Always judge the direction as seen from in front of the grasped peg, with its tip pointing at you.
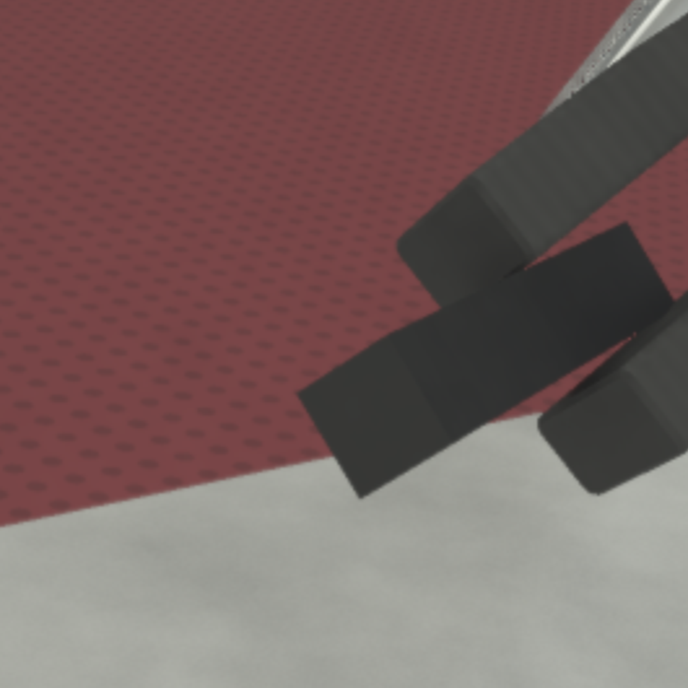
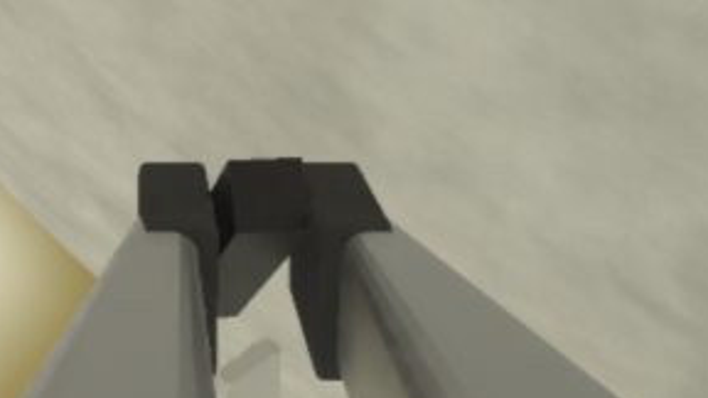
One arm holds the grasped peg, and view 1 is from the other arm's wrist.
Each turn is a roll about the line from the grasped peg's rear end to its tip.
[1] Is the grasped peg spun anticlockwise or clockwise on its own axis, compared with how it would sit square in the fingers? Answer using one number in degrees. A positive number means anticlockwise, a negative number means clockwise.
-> -5
